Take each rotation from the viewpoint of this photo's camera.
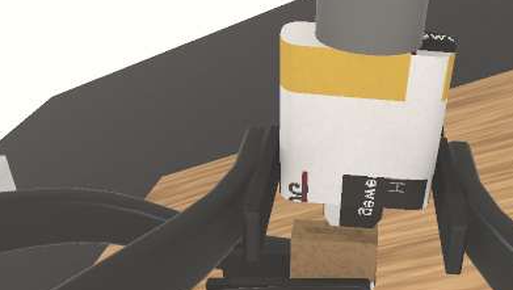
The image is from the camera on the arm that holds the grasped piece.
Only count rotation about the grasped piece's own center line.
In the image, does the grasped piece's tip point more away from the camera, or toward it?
away
